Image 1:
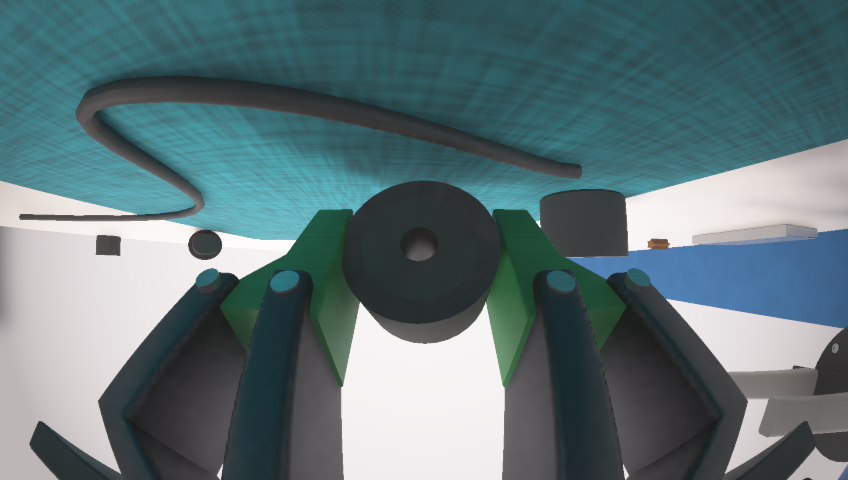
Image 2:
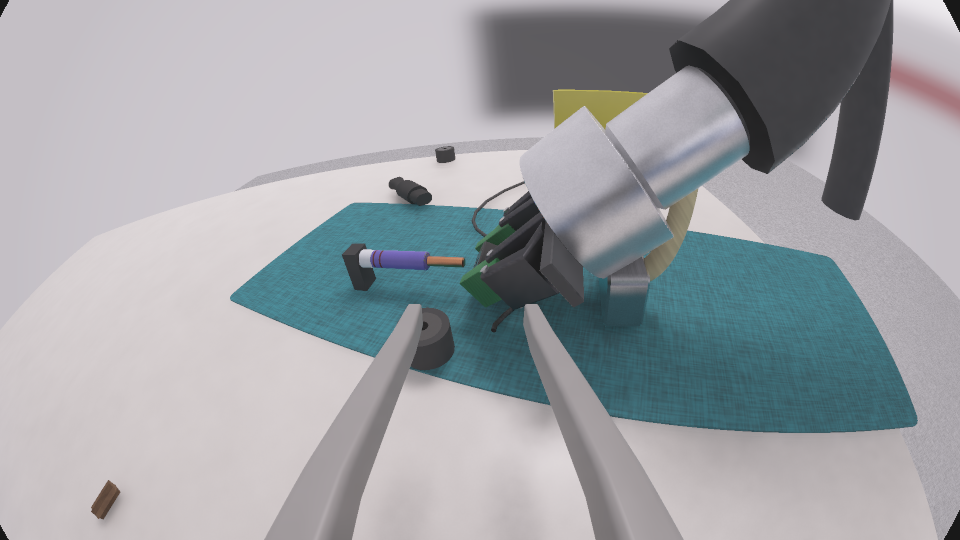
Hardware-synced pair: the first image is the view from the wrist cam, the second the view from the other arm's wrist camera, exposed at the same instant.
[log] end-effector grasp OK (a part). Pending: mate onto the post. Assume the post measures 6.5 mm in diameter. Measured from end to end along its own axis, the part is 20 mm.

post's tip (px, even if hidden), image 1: (414, 273)
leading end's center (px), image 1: (426, 282)
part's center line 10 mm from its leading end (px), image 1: (422, 265)
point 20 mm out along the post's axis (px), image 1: (411, 277)
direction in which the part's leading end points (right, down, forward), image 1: [0.07, 0.47, 0.88]
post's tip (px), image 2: (464, 262)
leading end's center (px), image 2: (476, 263)
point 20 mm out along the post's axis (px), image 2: (495, 263)
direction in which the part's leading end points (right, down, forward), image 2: [-0.93, -0.35, -0.08]
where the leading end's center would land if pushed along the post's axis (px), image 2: (462, 262)
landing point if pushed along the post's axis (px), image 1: (425, 280)
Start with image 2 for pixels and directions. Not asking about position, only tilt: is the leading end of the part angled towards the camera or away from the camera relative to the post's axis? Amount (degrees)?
18 degrees towards
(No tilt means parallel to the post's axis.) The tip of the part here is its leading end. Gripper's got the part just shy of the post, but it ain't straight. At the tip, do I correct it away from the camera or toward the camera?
Away
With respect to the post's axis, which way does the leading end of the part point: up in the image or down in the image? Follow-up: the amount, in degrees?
18 degrees up
